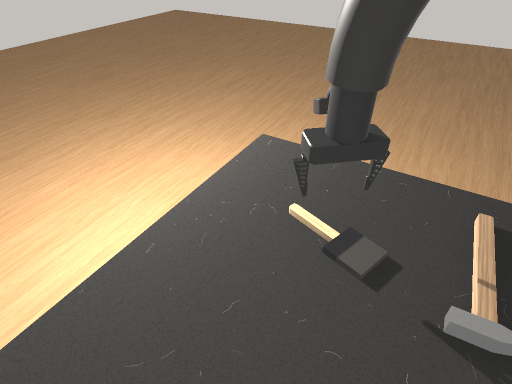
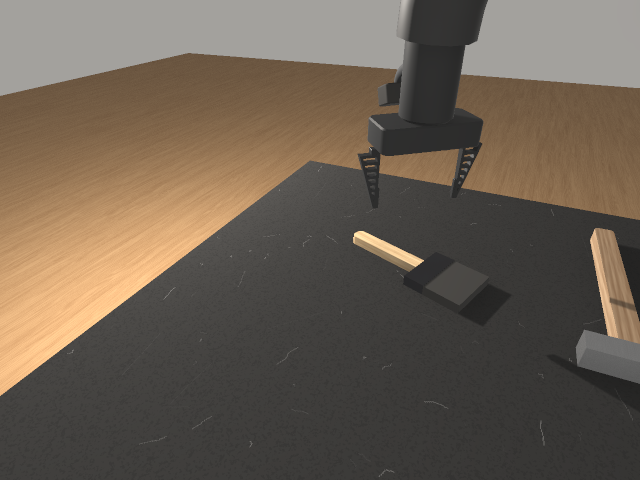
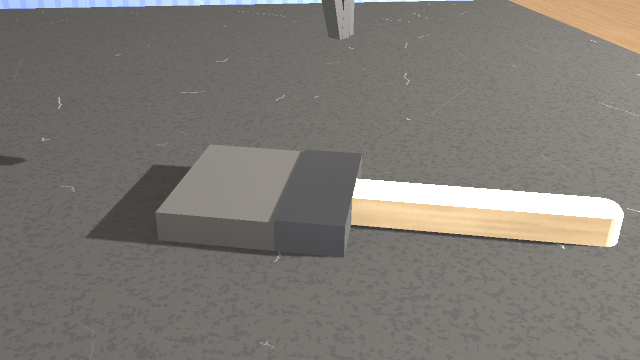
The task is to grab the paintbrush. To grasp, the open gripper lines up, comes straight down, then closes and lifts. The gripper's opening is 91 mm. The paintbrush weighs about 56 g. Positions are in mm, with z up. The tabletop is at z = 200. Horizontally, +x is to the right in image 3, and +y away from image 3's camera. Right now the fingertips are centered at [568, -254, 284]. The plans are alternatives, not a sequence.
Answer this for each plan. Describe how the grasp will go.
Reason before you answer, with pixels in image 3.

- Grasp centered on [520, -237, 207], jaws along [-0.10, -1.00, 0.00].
Open fingertips: [275, 246] and [306, 148]
Their height above the table: 7 mm
Way in: clear.
The fingers overlap it by 6 mm from their tips.
Width at the pads: 67 mm
Once gripped, the pads press on it head-on.
Weight: about 56 g
Center of mass: [337, 199], 19 mm horizontally from the middle of where it's gripped
The pads can hold that.
Answer: It's held firmly, and lifts cleanly.

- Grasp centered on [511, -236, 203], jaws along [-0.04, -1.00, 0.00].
Open fingertips: [257, 257] and [281, 156]
Their height above the table: 3 mm
Way in: clear.
The fingers overlap it by 9 mm from their tips.
Width at the pads: 67 mm
Once gripped, the pads press on it about 5° from head-on.
Weight: about 56 g
Center of mass: [337, 199], 28 mm horizontally from the middle of where it's gripped
The pads can hold that.
Answer: It's held firmly, and lifts cleanly.
